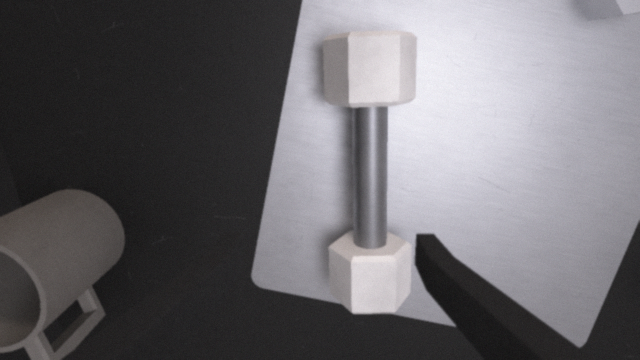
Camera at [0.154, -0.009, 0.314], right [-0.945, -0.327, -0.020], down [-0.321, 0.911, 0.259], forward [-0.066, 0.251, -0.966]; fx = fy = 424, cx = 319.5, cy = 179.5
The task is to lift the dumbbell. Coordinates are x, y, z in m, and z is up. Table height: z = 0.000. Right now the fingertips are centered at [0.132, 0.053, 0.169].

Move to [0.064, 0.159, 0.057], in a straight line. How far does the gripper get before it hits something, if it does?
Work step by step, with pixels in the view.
Path of the gripper's tip: [328, 248] to [370, 345]
Height above the table: 0.169 m to 0.057 m
Nothing is in the way.
Answer: All the way

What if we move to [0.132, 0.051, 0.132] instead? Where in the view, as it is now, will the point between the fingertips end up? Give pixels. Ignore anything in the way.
[329, 212]

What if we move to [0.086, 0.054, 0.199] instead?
[469, 338]

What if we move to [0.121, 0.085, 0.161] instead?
[328, 317]
